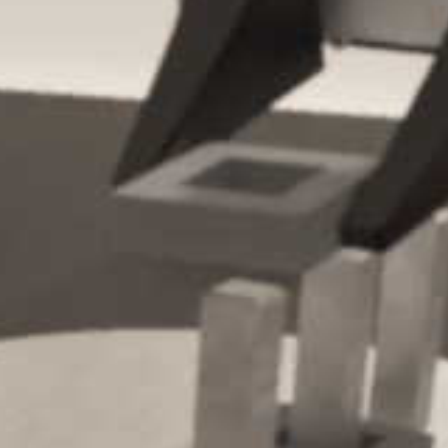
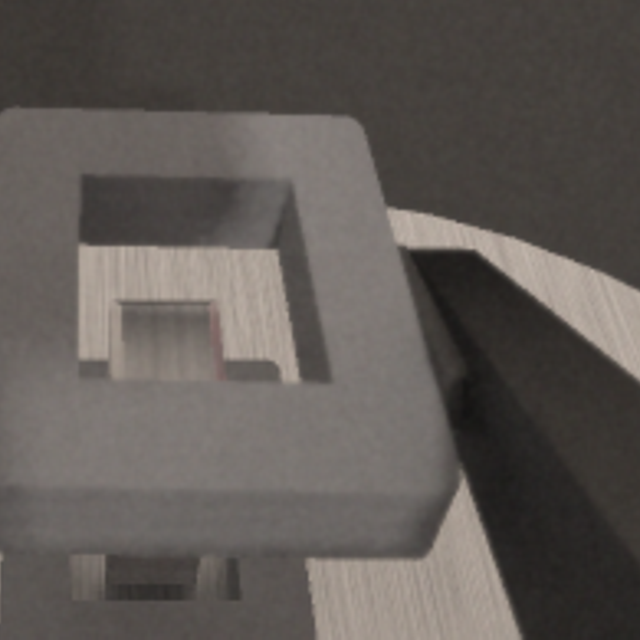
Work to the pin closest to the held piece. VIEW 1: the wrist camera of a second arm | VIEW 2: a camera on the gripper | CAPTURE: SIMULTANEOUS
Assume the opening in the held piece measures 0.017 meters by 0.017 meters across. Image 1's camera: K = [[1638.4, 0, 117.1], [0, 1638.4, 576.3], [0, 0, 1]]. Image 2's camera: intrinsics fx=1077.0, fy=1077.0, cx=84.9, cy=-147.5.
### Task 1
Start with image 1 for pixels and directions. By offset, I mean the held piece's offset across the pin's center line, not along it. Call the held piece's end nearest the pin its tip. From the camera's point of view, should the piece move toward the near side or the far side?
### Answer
Toward the near side.
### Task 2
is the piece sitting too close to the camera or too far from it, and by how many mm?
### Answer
too far from the camera, 3.1 mm
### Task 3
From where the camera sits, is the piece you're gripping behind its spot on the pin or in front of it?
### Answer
Behind
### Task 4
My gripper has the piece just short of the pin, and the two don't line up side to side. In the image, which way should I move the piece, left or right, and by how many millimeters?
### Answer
Left, 0.6 mm
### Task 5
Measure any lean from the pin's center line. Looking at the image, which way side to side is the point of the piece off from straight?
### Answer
Right
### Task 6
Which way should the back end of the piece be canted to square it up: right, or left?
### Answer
It should be canted right.
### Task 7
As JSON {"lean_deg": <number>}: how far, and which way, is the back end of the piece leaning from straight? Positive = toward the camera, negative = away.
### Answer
{"lean_deg": 5}
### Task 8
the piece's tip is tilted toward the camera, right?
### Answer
no
